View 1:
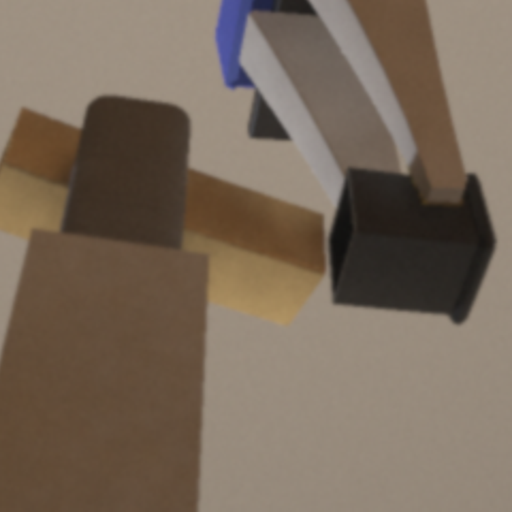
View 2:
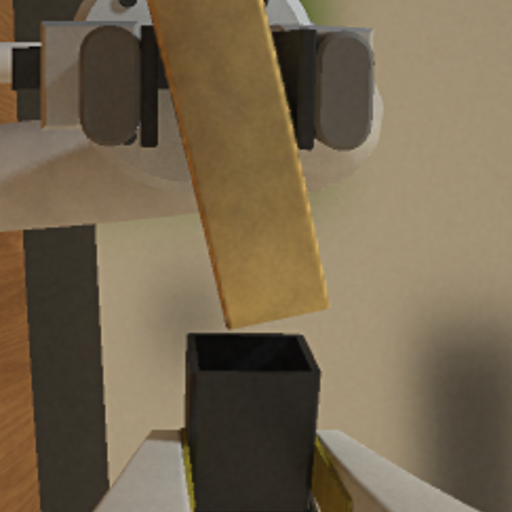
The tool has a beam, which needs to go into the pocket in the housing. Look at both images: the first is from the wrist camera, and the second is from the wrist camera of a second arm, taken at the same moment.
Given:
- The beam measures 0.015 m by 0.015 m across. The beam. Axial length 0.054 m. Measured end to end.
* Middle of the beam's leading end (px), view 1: [305, 269]
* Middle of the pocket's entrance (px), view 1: [340, 235]
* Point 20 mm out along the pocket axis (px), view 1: [226, 221]
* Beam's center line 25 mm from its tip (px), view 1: [168, 224]
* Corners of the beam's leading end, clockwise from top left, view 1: [323, 211], [326, 273], [286, 328], [286, 266]
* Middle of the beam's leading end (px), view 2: [275, 304]
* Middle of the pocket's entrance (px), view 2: [250, 352]
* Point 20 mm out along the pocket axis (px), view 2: [256, 214]
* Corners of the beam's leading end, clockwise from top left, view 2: [225, 300], [319, 280], [331, 308], [226, 330]
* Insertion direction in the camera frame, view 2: [0.00, 0.95, 0.30]
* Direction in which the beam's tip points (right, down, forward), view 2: [0.24, 0.93, 0.29]
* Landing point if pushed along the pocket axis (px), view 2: [273, 340]
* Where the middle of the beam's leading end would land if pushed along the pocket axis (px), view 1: [337, 273]
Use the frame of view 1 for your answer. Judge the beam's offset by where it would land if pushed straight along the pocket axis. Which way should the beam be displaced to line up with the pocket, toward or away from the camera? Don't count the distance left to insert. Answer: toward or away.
away
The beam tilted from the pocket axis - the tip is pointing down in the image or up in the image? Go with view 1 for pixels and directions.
Down
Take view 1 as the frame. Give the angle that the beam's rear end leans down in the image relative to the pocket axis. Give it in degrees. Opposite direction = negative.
-11
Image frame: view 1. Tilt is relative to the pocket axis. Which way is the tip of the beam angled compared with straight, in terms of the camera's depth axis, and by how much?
Away from the camera, 10°
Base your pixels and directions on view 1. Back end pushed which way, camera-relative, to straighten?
Away from the camera.
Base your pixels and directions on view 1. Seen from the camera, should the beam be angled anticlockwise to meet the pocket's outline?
Yes
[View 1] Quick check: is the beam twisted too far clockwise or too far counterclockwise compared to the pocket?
clockwise
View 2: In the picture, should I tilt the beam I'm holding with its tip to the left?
Yes
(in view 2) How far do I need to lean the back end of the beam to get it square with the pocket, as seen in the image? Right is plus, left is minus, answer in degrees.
14°
